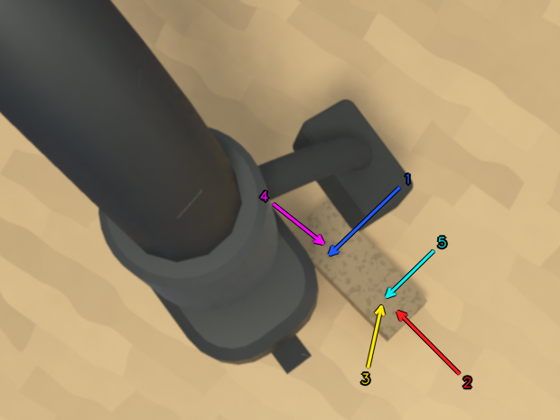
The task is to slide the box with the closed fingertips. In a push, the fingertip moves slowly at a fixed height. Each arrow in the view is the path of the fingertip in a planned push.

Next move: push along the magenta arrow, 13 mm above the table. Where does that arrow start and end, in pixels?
From (273, 204) to (322, 243)

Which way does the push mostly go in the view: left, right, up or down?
right

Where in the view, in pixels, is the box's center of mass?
(356, 270)

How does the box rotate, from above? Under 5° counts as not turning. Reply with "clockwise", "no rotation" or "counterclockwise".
no rotation
